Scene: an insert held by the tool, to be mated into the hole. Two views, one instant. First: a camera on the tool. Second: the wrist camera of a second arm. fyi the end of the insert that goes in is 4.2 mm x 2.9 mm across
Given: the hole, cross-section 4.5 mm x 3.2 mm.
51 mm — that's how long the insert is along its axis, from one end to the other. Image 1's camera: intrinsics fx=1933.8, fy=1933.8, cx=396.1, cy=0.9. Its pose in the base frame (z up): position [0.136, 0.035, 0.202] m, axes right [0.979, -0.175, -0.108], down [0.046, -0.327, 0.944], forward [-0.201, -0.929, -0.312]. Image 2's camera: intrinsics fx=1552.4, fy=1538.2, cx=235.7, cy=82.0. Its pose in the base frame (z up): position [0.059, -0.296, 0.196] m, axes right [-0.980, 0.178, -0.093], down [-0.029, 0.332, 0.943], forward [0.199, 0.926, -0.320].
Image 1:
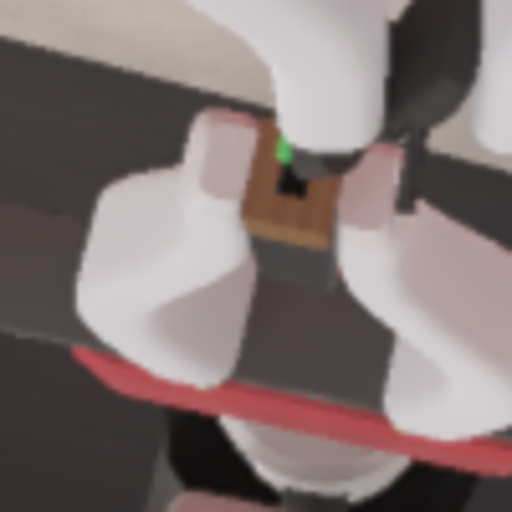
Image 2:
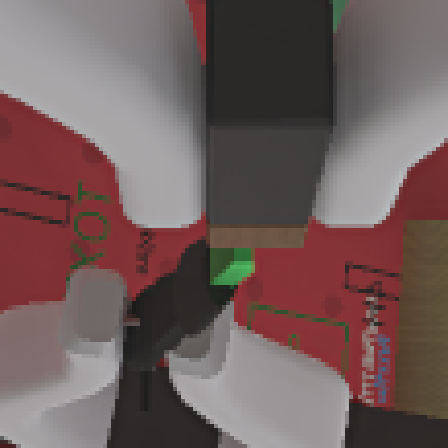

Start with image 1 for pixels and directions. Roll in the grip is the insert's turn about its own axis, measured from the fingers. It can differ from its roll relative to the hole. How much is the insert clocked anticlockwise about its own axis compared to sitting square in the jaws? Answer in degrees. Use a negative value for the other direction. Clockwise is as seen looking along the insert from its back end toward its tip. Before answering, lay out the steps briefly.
Across its tip, its midline runs from (290, 157) to (295, 126)
Square in the fingers, that would run from (292, 157) to (293, 125)
So it's rolled about 9° clockwise
Answer: -9

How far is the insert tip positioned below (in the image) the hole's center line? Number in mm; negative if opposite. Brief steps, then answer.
Tip at (293, 141), hole at (294, 175)
Gap along the axis ≈ 19.2 mm
Pushed straight in, it lands at (299, 184)
Its miss has a component of 8.9 px toward the bottom of the picture
Scale that way ≈ 9.6 px/mm
Offset = 8.9 / 9.6 = 0.9 mm
Answer: 0.9

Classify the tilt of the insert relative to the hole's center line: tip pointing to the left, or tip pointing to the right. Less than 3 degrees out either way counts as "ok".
Left

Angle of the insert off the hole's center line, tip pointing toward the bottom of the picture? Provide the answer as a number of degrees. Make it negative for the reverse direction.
-5

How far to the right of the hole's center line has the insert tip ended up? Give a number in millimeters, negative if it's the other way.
0.5
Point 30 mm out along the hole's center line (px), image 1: (283, 103)
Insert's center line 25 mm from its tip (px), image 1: (364, 98)
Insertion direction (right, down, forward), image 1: [-0.02, 0.30, 0.95]
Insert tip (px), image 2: (243, 249)
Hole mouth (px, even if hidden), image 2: (254, 195)
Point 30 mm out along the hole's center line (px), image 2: (246, 264)
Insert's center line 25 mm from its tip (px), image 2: (182, 299)
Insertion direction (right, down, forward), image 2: [0.02, -0.33, -0.94]
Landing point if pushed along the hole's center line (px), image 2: (247, 203)

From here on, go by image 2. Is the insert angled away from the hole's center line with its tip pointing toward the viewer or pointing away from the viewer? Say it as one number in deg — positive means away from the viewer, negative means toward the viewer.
3

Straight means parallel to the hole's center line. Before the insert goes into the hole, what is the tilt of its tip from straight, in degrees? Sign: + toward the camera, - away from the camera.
-3°

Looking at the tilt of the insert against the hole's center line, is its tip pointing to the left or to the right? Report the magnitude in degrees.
16 degrees right

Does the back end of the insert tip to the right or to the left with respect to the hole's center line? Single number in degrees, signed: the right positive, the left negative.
-16
